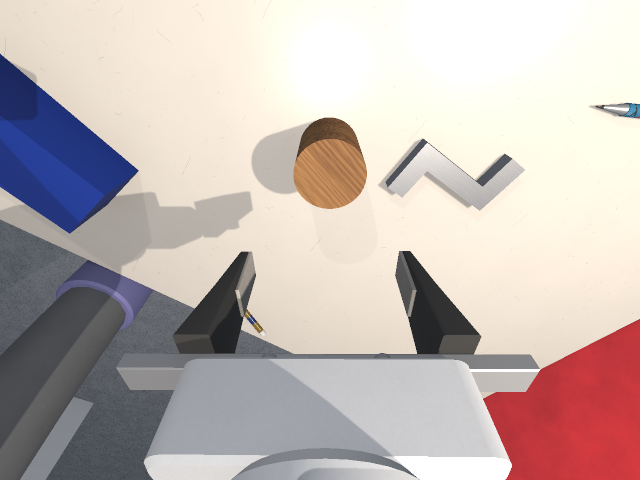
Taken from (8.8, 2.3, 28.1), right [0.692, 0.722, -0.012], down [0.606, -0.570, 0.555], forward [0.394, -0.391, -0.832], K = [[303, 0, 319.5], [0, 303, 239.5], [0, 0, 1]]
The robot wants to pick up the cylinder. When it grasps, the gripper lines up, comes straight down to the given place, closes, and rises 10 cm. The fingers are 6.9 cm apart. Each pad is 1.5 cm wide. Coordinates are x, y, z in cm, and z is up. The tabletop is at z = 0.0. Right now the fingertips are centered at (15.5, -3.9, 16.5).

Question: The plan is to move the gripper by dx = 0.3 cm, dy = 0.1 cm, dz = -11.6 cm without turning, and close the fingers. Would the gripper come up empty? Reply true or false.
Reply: false

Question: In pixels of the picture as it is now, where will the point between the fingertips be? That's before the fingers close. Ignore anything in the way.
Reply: (328, 175)

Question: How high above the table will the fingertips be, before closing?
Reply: 4.9 cm

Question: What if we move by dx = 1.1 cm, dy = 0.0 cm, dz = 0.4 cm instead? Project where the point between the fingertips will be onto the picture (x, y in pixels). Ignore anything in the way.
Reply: (340, 280)

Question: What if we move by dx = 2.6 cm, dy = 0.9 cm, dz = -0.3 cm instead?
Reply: (371, 278)
